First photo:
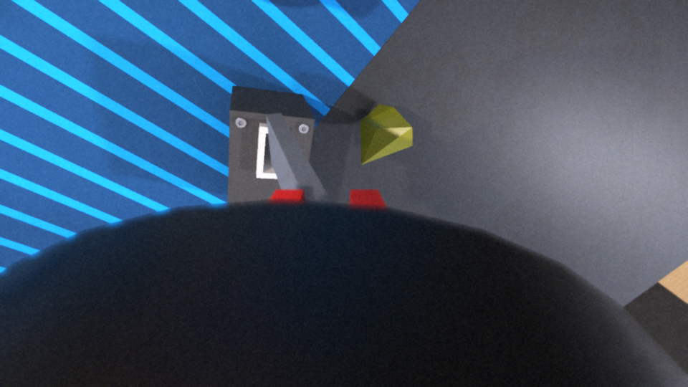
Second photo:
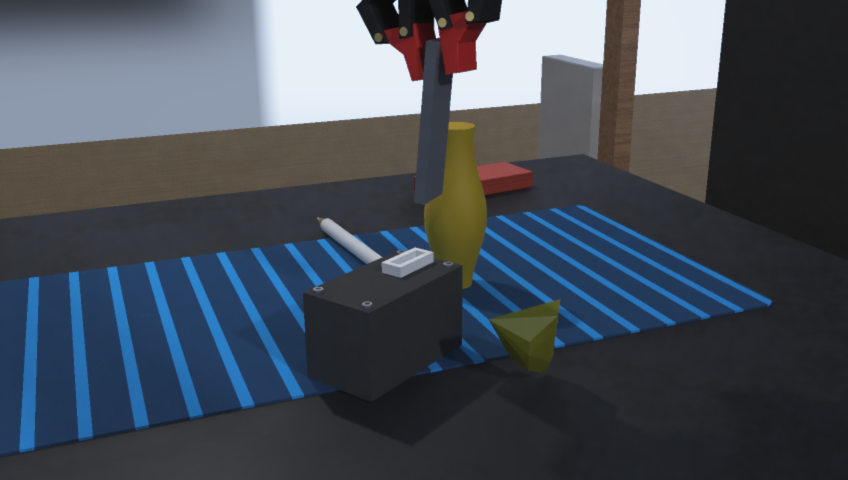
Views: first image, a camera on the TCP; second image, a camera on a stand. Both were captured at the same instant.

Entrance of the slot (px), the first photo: (270, 154)
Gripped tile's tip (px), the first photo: (275, 138)
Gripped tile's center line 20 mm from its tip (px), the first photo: (285, 158)
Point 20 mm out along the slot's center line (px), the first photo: (273, 171)
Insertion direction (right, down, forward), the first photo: [-0.23, -0.53, 0.82]
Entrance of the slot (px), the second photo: (407, 257)
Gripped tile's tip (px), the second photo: (428, 198)
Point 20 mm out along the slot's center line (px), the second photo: (407, 221)
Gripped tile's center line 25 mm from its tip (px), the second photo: (432, 154)
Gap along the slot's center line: 28 mm
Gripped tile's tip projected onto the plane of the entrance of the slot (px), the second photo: (428, 246)
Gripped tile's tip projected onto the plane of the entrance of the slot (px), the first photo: (271, 117)
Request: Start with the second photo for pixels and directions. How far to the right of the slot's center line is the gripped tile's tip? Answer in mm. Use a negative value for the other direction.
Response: 11
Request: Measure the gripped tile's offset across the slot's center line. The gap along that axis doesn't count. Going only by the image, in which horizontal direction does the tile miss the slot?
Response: Rightward
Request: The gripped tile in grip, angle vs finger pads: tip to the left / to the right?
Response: Left
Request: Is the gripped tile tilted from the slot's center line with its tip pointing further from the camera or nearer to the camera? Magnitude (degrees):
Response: Further, 3°
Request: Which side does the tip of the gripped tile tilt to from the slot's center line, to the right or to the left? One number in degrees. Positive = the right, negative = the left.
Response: -5
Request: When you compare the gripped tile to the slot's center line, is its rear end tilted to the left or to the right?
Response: Right
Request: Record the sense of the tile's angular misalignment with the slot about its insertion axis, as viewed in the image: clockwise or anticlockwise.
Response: anticlockwise
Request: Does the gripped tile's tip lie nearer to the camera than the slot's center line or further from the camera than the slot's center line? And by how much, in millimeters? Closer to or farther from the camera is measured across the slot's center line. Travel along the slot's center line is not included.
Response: Further, 17 mm
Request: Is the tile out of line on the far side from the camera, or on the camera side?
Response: On the far side from the camera, 17 mm.
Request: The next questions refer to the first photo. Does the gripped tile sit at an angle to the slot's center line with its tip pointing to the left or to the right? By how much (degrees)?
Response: Left, 6°
